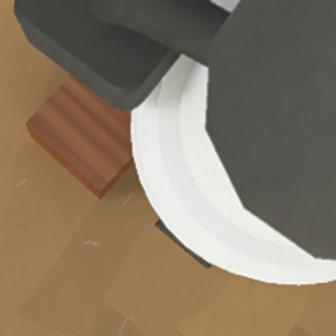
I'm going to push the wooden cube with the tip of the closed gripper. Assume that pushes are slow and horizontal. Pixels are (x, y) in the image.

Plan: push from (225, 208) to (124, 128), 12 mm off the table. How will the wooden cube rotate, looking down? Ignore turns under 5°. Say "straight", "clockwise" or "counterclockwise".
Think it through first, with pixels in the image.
In the image, it goes mostly left.
The center of mass is at (96, 127).
The push's line passes above the center of mass.
Pushing left, above the center of mass, turns it counterclockwise.
Answer: counterclockwise
